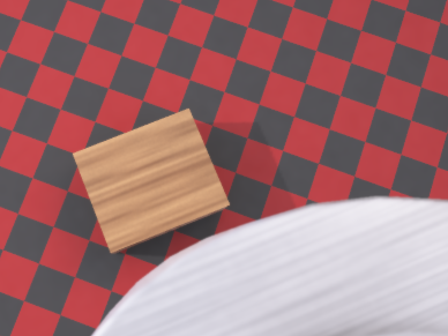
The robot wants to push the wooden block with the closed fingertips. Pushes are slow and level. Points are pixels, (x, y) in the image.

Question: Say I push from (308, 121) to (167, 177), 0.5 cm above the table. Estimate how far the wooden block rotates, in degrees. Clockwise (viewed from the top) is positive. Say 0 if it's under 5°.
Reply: 0
